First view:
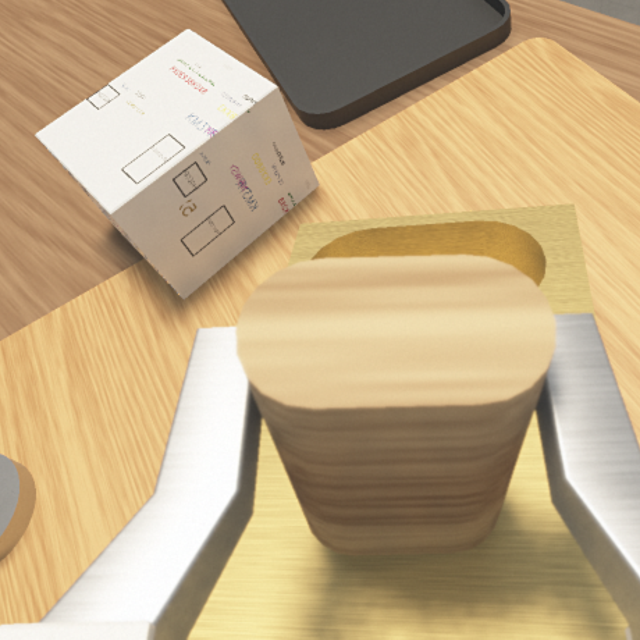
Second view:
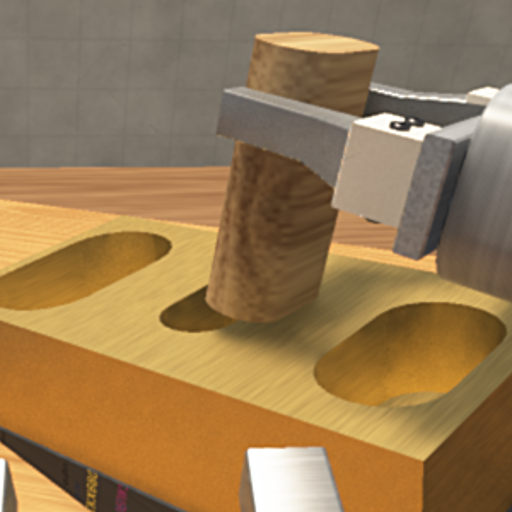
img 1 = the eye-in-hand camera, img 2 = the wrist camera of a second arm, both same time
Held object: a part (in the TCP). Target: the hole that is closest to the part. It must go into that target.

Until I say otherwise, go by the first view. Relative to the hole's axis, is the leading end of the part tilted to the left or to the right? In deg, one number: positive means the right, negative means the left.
-5.0
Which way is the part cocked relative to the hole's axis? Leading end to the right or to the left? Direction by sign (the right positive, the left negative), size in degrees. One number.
-5.0
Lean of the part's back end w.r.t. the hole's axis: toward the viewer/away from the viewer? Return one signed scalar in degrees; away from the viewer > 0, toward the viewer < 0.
-13.5
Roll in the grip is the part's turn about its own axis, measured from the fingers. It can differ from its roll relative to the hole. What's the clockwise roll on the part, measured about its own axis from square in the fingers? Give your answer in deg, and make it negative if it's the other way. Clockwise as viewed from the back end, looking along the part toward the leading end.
+1.0
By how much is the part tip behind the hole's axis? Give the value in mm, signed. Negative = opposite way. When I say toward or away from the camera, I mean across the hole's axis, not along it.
-14.2
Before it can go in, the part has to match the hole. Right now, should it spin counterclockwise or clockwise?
clockwise
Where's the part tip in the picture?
[401, 497]
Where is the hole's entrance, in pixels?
[404, 447]
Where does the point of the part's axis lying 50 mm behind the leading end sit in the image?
[397, 394]
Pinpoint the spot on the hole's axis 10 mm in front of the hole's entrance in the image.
[397, 422]
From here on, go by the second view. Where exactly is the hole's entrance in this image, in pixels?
[221, 301]
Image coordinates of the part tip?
[263, 295]
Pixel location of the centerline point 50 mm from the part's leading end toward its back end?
[301, 122]
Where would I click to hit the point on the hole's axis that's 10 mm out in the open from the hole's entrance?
[218, 270]
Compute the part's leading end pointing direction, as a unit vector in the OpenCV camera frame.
[-0.13, 0.89, 0.43]
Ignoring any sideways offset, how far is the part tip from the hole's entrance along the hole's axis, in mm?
4.5 mm
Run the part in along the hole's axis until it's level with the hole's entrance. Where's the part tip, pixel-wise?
[264, 310]
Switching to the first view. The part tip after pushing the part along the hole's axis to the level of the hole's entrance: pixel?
[405, 508]
